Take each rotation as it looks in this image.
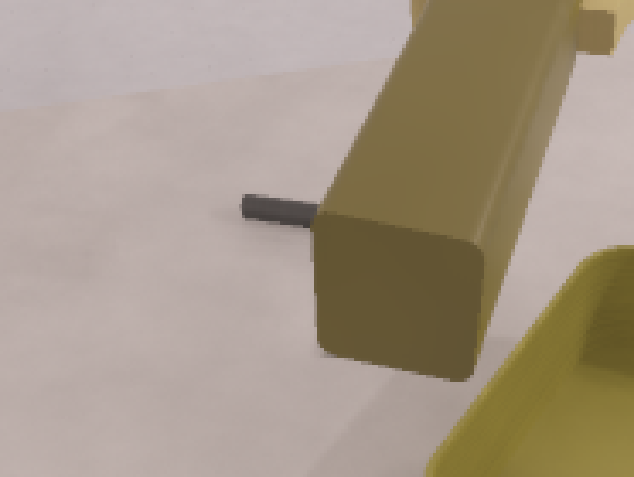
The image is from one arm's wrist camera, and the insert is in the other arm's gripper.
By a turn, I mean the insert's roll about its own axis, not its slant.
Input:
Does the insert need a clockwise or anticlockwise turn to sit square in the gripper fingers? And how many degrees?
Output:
5.9° anticlockwise
